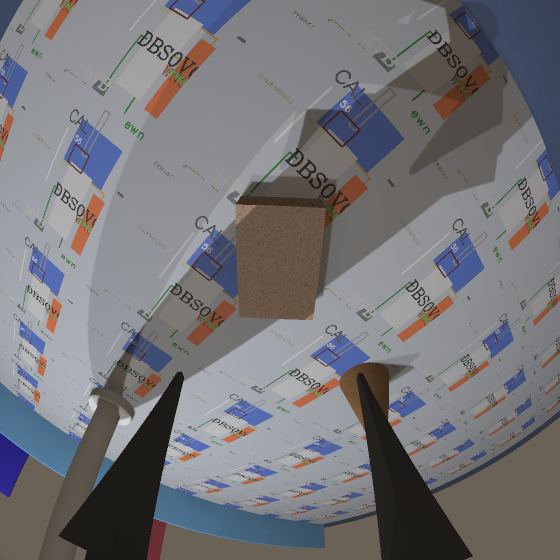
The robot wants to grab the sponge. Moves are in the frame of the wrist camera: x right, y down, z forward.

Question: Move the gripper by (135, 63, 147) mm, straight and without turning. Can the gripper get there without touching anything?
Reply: Yes.

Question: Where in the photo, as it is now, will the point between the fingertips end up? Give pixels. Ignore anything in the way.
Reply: (392, 379)

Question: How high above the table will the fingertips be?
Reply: 44 mm

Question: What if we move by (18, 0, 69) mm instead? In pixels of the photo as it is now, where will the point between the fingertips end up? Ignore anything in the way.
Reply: (295, 347)

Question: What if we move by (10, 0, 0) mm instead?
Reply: (288, 378)

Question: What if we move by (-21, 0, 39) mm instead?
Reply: (239, 357)

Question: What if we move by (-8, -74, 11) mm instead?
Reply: (254, 238)
